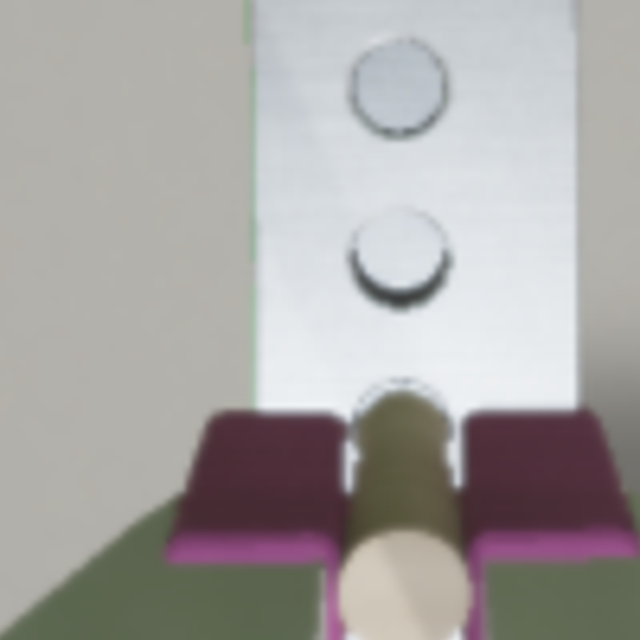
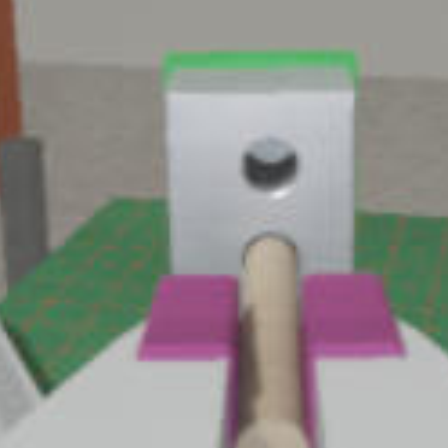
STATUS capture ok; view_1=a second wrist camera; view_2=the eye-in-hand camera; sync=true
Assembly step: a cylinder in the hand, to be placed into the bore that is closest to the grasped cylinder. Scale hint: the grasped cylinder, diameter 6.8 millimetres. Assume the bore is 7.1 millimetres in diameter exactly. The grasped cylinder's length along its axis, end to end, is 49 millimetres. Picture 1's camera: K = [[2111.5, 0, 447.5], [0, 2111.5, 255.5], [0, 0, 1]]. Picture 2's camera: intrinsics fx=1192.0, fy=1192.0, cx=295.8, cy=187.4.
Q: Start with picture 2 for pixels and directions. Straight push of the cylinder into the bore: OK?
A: Yes. It's lined up and straight, so slide it straight in.
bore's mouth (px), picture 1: (401, 430)
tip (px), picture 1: (402, 433)
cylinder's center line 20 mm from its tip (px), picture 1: (403, 486)
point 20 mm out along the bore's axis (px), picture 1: (401, 482)
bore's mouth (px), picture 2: (271, 260)
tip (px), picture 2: (270, 262)
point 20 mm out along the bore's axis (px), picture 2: (272, 322)
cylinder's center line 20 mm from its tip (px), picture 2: (271, 325)
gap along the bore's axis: 1.1 mm
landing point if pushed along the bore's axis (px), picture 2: (270, 259)
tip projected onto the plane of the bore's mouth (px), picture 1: (402, 430)
